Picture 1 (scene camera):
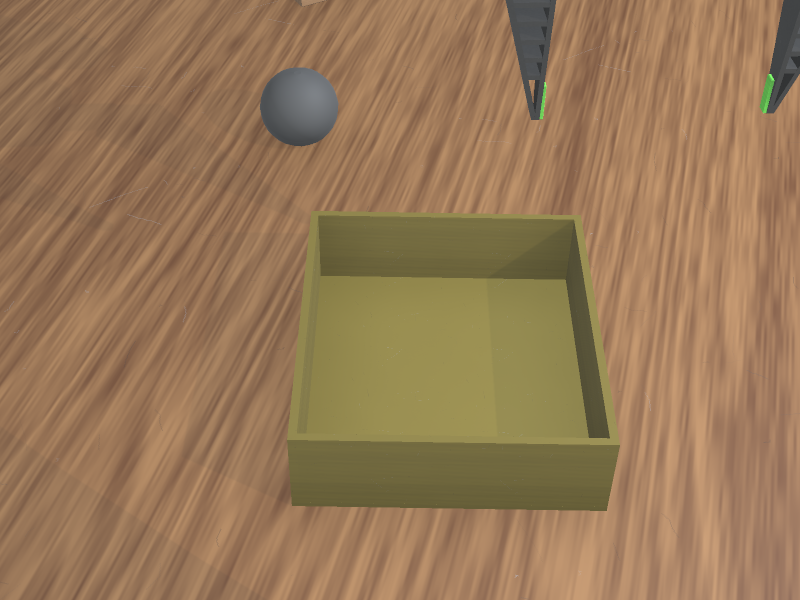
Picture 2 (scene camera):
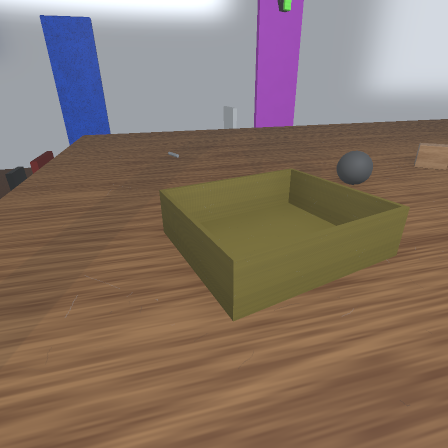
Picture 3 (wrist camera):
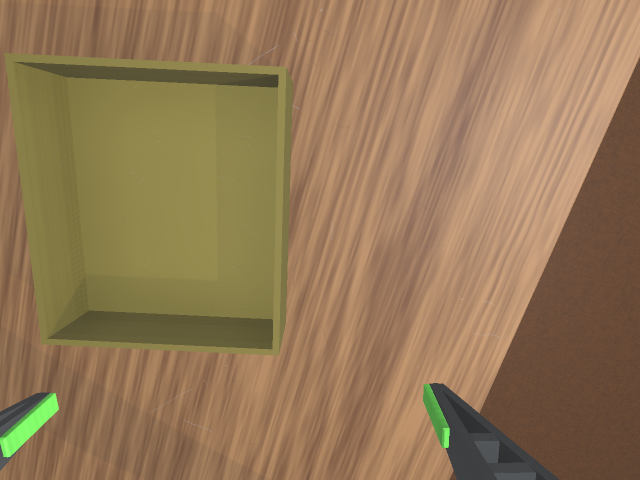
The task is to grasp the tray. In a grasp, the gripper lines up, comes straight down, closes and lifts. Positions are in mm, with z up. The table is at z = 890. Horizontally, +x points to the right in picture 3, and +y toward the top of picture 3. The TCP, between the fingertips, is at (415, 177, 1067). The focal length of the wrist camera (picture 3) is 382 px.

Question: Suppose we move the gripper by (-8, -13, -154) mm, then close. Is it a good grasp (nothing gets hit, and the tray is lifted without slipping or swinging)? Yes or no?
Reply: Yes

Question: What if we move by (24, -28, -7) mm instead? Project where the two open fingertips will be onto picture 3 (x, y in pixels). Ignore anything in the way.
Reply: (175, 469) and (496, 463)

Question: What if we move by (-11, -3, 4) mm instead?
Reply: (5, 422) and (380, 414)
